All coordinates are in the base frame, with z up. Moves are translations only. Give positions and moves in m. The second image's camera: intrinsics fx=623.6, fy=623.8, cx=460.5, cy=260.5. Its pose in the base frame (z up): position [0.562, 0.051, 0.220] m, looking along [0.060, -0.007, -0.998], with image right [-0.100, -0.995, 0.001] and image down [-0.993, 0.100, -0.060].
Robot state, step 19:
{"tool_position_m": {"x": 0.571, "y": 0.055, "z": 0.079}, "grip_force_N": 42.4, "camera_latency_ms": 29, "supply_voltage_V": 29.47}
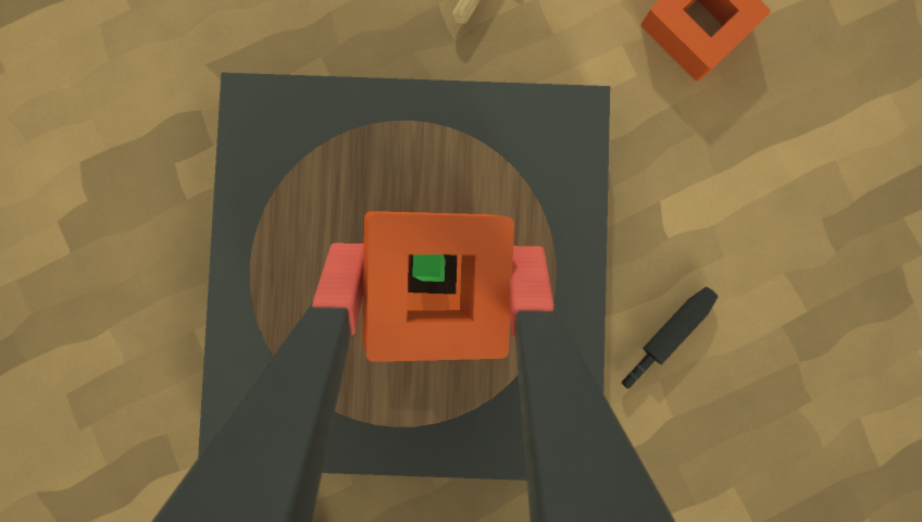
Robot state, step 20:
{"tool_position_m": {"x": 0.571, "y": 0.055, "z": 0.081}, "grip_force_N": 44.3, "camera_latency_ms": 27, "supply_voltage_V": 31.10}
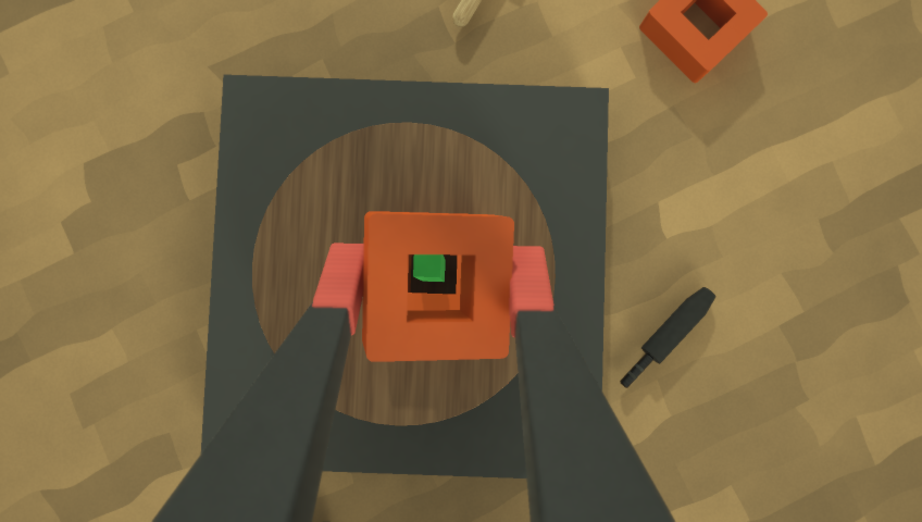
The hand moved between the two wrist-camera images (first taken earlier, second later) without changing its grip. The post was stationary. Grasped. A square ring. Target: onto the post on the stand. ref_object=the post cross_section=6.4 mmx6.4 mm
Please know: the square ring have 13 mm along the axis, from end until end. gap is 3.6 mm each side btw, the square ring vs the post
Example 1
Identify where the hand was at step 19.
{"x": 0.571, "y": 0.055, "z": 0.079}
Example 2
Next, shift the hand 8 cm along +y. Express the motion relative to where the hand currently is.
{"x": 0.000, "y": 0.080, "z": 0.000}
